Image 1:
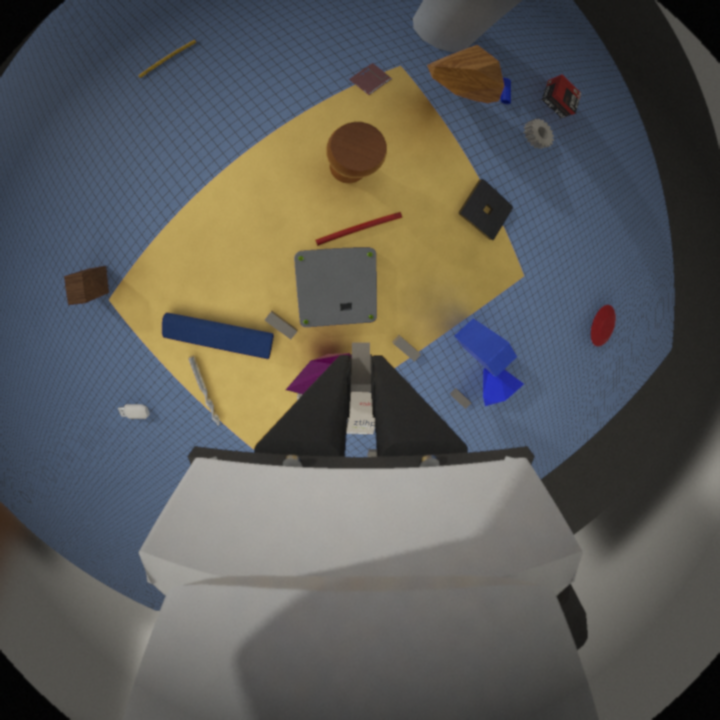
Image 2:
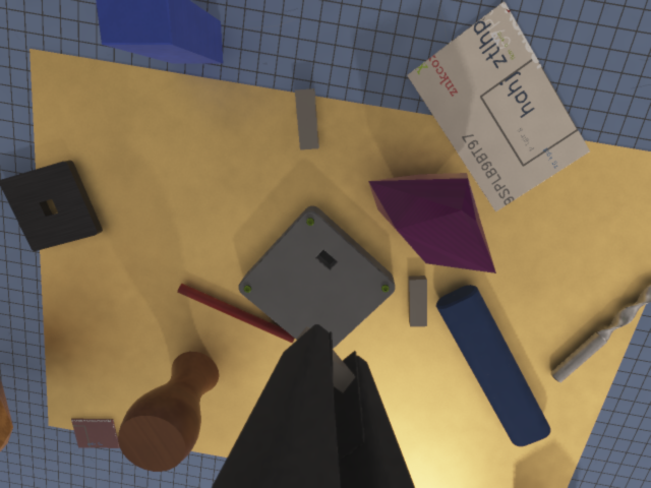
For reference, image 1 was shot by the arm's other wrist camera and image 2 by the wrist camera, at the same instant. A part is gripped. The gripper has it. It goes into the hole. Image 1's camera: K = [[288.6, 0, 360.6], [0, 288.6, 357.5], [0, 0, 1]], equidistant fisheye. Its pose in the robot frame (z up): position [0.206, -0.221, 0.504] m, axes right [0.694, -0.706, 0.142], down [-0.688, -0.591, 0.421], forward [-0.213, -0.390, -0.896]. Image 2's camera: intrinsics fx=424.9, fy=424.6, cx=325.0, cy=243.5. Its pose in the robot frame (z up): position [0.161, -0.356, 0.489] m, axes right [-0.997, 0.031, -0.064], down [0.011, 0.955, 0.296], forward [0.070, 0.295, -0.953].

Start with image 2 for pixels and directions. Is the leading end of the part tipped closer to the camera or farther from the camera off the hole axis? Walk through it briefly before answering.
Leading end at (311, 340)
20 mm back along its center line: (327, 362)
If it were straight, that would be at (305, 374)
The difference has a component of 12.2 px closer to the camera
At about 2.83 px/mm, that's 12.2 / 2.83 = 4.3 mm
Its tail end leans asin(4.3 / 20) = 12° that way, so its leading end points farther from the camera
Answer: Farther
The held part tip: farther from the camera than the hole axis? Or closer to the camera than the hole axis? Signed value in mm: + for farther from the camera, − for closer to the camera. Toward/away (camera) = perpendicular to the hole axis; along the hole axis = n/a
0.0
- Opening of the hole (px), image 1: (346, 307)
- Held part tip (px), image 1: (361, 346)
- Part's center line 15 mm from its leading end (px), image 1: (361, 366)
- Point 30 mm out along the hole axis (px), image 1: (350, 317)
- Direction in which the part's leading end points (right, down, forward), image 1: [0.00, -0.72, 0.70]
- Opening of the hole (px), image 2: (326, 259)
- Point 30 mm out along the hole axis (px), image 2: (322, 280)
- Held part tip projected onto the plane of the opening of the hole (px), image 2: (326, 259)
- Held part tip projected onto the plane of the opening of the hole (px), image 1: (346, 307)
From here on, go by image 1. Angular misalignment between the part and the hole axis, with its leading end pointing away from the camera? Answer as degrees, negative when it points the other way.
-17
